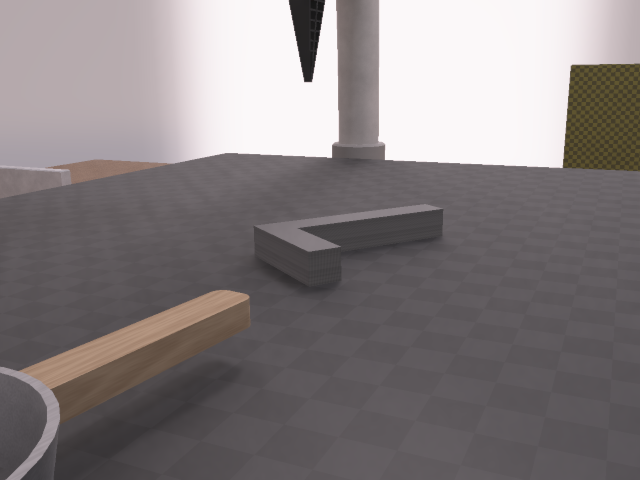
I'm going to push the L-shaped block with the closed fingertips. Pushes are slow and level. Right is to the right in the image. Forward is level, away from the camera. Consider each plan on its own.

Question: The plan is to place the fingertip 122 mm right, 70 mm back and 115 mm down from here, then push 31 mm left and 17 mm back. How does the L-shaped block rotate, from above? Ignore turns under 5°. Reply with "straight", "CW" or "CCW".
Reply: straight

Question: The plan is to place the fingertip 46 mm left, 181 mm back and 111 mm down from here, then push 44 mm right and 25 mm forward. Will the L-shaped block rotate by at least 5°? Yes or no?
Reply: No
